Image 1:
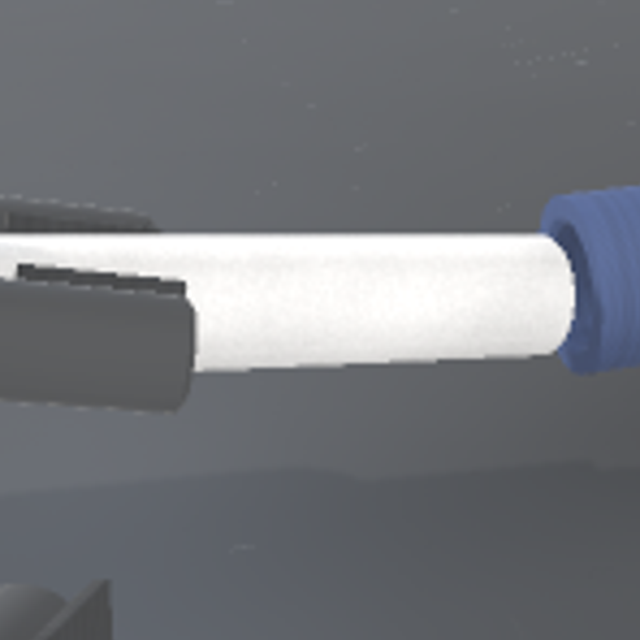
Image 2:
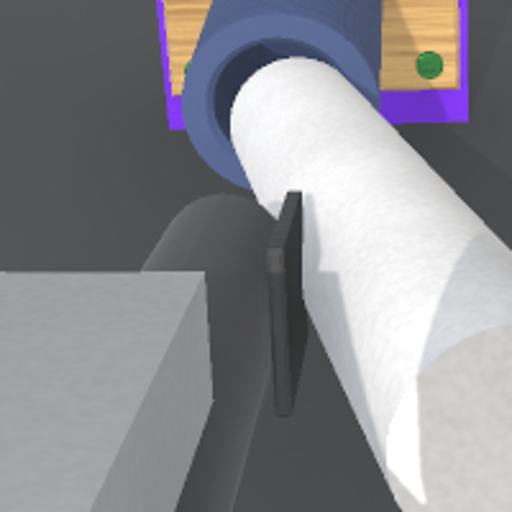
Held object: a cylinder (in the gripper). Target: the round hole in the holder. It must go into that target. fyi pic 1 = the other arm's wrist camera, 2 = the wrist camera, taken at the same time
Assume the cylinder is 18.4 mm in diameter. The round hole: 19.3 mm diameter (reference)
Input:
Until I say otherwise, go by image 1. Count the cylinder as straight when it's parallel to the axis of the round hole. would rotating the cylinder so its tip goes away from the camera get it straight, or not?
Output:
no
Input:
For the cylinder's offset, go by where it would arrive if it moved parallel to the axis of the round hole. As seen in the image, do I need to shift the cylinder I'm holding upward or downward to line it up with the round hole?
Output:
upward
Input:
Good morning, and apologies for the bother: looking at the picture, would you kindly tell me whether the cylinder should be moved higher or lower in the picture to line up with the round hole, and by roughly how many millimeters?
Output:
Higher, by 1 mm
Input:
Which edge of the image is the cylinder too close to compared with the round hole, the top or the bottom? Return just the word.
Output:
bottom
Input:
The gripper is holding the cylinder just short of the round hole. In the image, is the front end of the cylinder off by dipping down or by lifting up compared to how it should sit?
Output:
down
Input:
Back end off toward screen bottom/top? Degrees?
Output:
Toward screen top, 6°
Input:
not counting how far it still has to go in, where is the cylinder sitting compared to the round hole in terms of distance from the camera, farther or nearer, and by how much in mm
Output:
nearer, 3 mm
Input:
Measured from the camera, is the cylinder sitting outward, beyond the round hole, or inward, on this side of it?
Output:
Inward
